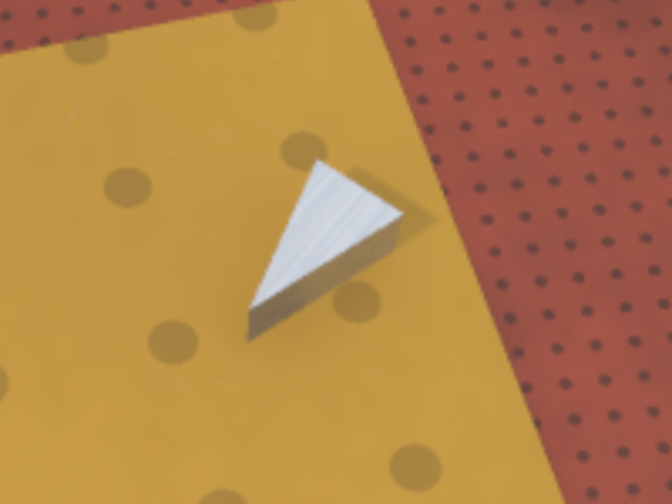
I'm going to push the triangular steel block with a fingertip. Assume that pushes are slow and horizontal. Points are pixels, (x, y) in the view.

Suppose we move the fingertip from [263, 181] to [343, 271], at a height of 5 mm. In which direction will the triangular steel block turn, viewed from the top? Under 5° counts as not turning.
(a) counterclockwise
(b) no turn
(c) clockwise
c
